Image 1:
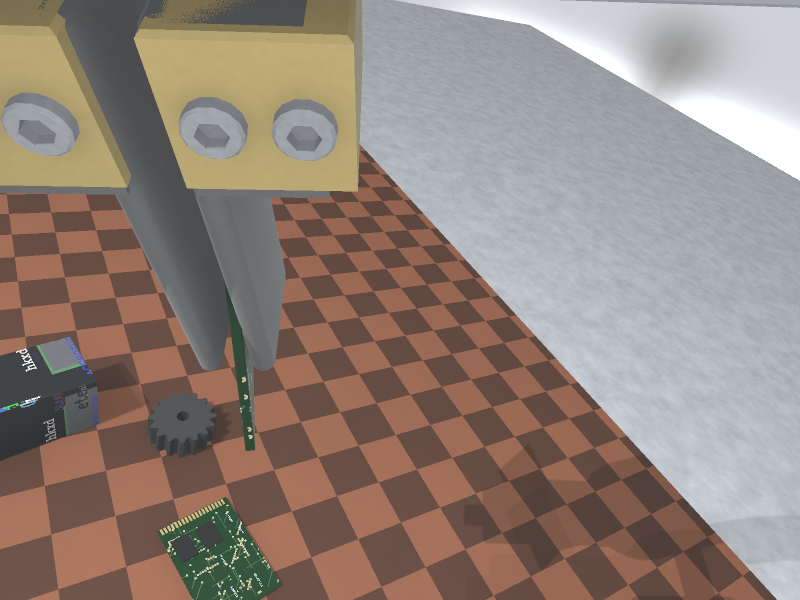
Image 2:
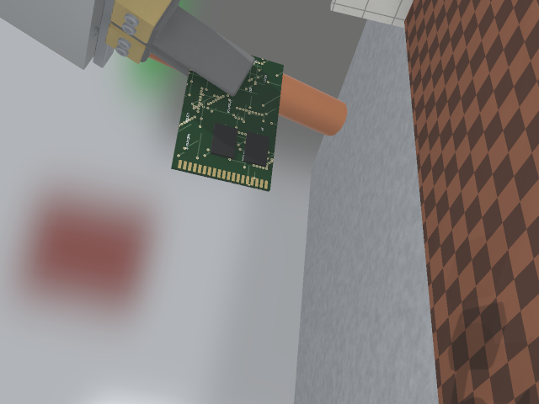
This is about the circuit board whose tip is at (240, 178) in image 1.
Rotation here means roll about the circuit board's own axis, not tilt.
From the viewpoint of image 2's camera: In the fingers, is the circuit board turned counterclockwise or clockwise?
counterclockwise
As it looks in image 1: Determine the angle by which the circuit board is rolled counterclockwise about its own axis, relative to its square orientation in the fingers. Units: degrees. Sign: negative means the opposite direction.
-3
